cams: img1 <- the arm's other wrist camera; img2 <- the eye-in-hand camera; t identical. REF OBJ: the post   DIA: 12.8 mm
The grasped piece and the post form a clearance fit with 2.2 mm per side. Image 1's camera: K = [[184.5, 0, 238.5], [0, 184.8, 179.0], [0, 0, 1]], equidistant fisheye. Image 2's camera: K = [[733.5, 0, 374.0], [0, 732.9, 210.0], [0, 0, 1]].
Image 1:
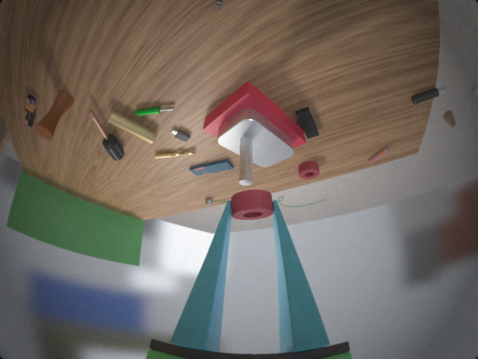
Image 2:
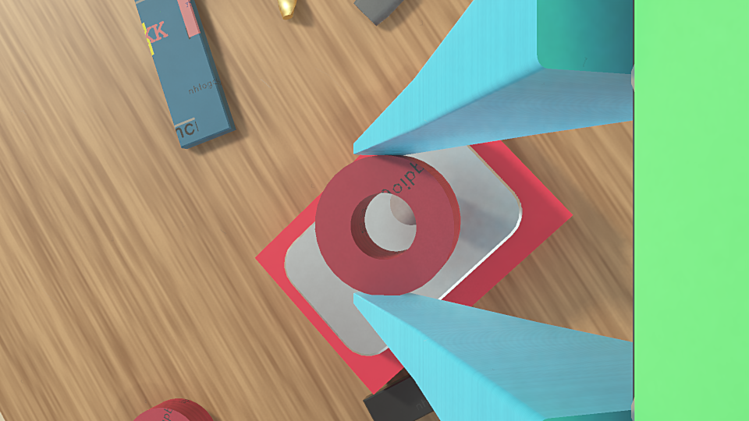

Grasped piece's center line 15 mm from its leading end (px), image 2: x=384, y=225
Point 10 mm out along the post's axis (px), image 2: x=405, y=203
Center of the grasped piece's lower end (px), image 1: x=251, y=197
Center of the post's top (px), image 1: x=245, y=182
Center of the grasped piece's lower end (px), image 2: x=395, y=220
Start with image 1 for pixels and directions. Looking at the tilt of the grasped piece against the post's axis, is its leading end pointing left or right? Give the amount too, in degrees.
Left, 5°
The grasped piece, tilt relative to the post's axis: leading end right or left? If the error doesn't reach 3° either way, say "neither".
Left
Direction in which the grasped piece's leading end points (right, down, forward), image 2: [0.22, -0.08, 0.97]
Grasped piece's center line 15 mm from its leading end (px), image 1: x=252, y=213
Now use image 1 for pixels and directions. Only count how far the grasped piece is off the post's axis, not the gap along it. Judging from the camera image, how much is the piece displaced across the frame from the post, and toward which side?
4.9 mm toward the right
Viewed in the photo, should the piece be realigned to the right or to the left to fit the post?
Left
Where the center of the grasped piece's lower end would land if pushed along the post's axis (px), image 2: x=403, y=219
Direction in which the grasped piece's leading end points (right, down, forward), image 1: [-0.06, -0.90, 0.44]
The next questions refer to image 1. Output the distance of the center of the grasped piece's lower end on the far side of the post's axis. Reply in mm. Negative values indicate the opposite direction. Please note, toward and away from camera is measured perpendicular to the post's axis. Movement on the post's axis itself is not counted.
2.2
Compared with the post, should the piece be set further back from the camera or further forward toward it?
Further forward
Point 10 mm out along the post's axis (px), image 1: x=245, y=192
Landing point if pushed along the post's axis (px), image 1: x=251, y=183
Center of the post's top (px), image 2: x=411, y=203
